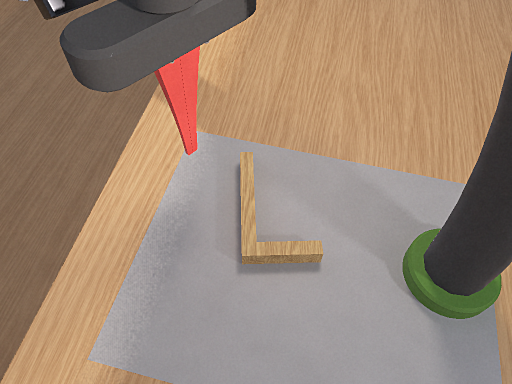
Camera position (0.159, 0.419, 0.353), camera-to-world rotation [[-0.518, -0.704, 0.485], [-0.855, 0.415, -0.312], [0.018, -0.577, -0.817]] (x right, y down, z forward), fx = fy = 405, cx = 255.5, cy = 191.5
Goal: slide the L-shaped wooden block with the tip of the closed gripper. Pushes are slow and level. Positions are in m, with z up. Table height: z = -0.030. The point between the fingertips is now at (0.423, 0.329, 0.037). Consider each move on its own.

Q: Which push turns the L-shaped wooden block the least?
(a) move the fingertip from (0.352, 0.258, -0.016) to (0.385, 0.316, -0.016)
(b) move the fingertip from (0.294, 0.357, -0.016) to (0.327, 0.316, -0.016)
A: (b)

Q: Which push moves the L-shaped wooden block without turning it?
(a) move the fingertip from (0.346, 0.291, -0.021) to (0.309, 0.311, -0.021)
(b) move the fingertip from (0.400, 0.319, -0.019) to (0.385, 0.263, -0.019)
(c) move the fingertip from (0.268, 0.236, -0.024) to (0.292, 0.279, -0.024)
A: (a)

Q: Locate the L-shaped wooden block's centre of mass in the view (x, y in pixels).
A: (260, 219)

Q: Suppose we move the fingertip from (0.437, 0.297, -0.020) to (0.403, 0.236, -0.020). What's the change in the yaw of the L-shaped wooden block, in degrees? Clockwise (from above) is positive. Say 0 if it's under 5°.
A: 24

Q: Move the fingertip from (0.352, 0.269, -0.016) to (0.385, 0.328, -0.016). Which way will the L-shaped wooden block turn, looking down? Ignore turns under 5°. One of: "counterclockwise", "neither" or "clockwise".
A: counterclockwise

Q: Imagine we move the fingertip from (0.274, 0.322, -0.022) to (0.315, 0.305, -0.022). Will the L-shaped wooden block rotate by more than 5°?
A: No.

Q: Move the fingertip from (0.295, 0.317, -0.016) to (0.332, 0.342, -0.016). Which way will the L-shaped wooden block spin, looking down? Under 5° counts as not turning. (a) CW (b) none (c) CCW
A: a

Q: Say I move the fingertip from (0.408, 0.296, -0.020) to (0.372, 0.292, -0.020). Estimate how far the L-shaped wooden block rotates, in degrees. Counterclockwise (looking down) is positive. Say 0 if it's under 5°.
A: -9

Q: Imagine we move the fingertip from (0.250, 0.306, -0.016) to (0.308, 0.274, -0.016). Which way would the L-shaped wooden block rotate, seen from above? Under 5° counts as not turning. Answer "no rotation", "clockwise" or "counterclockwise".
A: counterclockwise

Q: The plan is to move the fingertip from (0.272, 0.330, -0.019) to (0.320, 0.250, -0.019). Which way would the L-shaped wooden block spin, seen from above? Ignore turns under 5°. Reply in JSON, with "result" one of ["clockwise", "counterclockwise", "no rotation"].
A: {"result": "counterclockwise"}

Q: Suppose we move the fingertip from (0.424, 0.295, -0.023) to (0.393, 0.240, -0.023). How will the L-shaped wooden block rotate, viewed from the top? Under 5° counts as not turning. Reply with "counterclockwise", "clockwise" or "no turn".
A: clockwise
